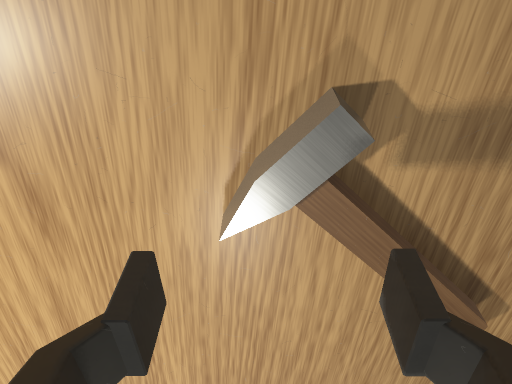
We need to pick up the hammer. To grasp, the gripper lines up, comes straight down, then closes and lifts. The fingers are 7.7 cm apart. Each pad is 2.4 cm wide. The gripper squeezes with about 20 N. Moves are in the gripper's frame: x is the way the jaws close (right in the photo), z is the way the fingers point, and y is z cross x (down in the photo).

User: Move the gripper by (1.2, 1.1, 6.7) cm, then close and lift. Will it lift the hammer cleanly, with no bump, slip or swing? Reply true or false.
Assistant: false

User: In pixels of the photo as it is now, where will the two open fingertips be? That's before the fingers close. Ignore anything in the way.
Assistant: (217, 196) and (367, 194)

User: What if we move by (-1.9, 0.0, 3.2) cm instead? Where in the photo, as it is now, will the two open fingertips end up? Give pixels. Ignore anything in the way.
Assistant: (134, 221) and (317, 219)

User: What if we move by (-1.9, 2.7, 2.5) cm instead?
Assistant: (141, 280) and (314, 278)

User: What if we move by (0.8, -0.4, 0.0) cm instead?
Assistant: (181, 268) and (409, 267)

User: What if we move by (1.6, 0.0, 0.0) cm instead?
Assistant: (206, 278) and (431, 276)

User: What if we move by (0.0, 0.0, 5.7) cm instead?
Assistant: (189, 189) and (351, 186)

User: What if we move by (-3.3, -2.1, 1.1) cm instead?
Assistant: (64, 211) and (287, 208)
